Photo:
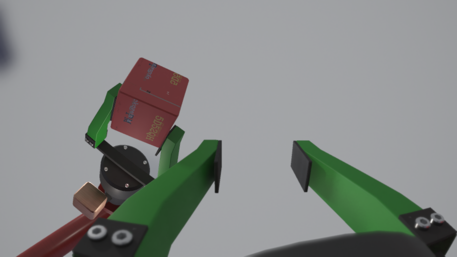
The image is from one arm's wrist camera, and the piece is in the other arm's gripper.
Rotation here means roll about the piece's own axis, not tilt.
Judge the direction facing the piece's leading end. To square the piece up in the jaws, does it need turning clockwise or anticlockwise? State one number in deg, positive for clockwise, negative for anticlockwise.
19

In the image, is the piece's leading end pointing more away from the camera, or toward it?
toward

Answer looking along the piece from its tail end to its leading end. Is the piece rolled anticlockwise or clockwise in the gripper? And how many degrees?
clockwise, 19°

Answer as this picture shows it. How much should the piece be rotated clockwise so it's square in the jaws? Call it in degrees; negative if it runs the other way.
19
